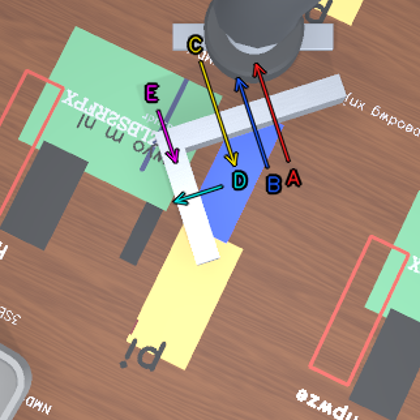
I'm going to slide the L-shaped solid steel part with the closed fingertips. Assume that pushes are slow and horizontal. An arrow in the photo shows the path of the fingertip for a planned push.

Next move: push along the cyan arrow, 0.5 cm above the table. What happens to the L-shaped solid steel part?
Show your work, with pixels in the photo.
The push goes from (221, 186) to (175, 201).
In the photo, it goes mostly left.
The center of mass is at (228, 150).
The push's line passes below the center of mass.
Pushing left, below the center of mass, turns it clockwise.
Answer: It slides, and turns clockwise by about 10° (seen from above).
